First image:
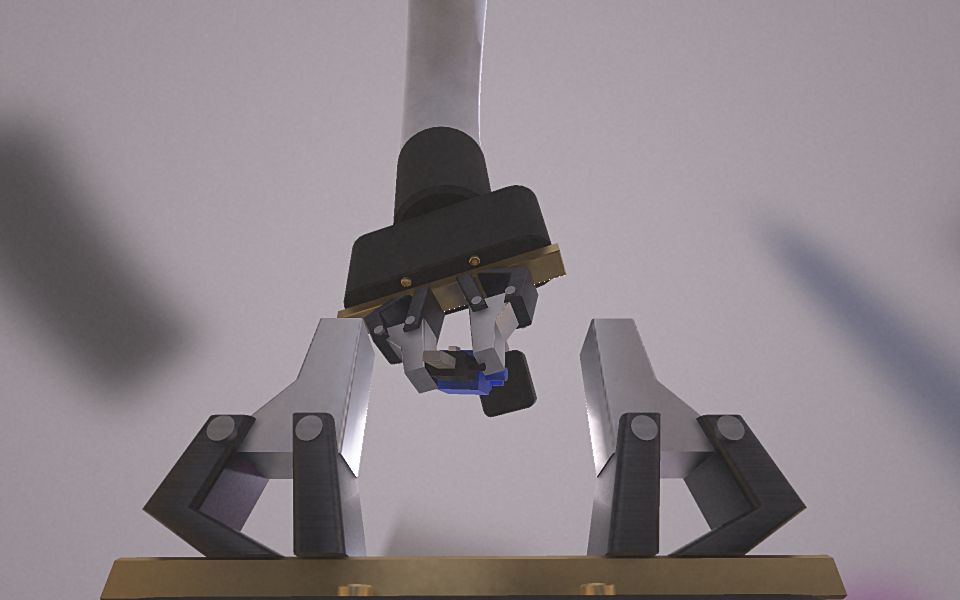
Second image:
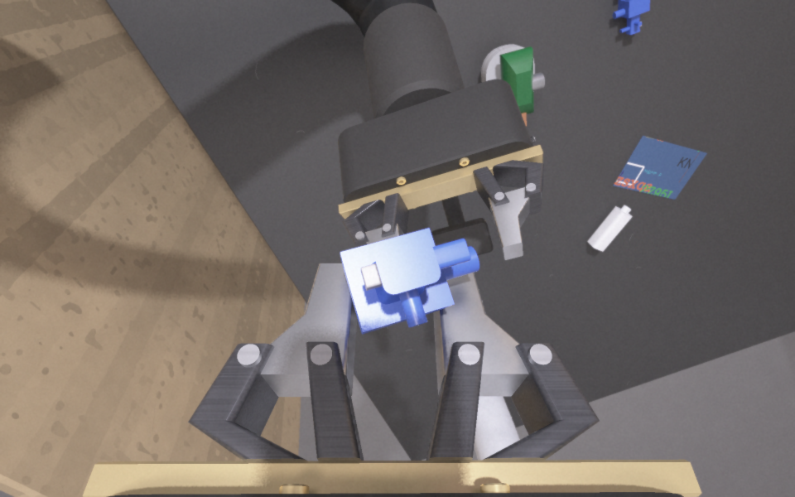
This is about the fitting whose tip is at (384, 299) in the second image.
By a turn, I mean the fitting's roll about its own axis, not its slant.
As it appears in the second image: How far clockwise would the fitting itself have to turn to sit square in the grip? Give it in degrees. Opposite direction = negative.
+17

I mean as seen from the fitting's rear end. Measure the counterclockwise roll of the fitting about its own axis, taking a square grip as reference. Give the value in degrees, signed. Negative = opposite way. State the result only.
+17

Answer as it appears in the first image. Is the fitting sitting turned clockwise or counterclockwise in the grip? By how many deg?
17° clockwise

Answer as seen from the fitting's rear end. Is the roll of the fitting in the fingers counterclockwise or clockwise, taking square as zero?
Counterclockwise
